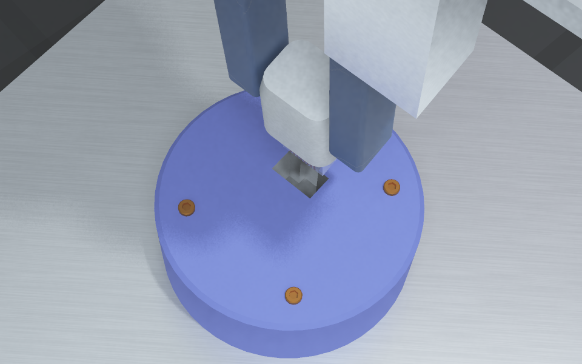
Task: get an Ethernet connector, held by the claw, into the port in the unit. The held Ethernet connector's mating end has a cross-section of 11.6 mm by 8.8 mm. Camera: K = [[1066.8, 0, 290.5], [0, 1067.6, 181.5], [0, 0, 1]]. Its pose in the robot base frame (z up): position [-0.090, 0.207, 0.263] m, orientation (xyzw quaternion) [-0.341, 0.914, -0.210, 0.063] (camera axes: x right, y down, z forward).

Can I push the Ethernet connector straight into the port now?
Not yet. Tilt the Ethernet connector's back end 3° right and 6° to the far side, pivoting on its leading end. Shift the Ethernet connector 2 mm left and 1 mm to the far side. Then slide it straight in.
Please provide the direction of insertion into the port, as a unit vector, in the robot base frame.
[0.00, 0.00, -1.00]
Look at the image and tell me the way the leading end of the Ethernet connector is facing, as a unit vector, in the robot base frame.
[0.02, -0.11, -0.99]
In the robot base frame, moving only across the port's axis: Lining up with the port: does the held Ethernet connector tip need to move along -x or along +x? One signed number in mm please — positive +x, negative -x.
2
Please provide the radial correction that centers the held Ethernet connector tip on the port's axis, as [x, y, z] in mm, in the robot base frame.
[2.2, 0.8, 0.0]
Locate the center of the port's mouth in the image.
(300, 173)
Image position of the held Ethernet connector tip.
(311, 151)
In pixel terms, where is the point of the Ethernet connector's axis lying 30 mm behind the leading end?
(309, 96)
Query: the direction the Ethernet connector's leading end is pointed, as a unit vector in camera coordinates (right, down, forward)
[0.03, 0.34, 0.94]
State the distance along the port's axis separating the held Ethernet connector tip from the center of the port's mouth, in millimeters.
14 mm
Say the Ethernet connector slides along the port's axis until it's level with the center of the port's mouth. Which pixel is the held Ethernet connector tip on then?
(309, 176)
